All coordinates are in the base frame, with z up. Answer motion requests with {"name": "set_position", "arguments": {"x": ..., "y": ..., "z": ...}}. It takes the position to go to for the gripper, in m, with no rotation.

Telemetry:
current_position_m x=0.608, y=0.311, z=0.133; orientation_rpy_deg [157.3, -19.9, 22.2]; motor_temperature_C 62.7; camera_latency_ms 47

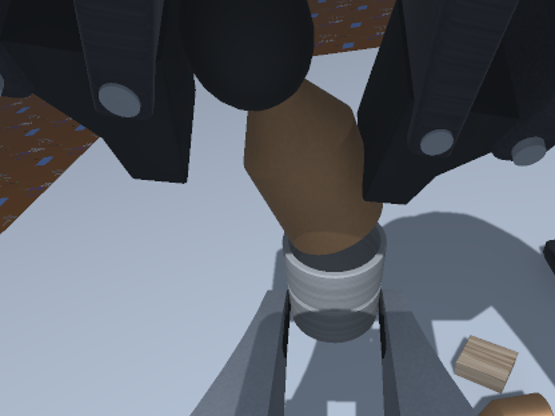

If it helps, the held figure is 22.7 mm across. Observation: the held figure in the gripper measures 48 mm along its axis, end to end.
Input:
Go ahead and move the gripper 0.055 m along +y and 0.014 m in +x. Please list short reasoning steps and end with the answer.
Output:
Now at x=0.608, y=0.311, z=0.133
Move by x=0.014, y=0.055, z=0.000
x: 0.608 + 0.014 = 0.622
y: 0.311 + 0.055 = 0.366
z: 0.133 + 0.000 = 0.133
So: {"name": "set_position", "arguments": {"x": 0.622, "y": 0.366, "z": 0.133}}
